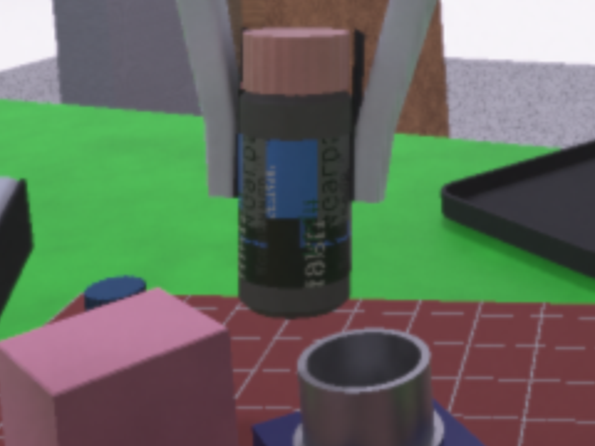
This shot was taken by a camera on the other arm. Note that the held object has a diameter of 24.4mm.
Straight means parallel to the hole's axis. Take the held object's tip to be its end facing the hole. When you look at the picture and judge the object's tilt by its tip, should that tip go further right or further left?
The tip should go further right.

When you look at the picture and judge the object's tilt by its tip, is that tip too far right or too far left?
The tip is too far left.

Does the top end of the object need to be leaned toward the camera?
Yes

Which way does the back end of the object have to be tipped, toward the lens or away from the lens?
Toward the lens
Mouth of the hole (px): [363, 358]
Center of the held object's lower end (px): [295, 302]
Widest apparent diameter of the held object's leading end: 94 px
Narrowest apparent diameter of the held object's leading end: 31 px
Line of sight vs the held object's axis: 72°
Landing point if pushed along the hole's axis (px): [299, 368]
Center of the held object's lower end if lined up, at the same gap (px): [359, 293]
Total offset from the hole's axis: 0.0141 m
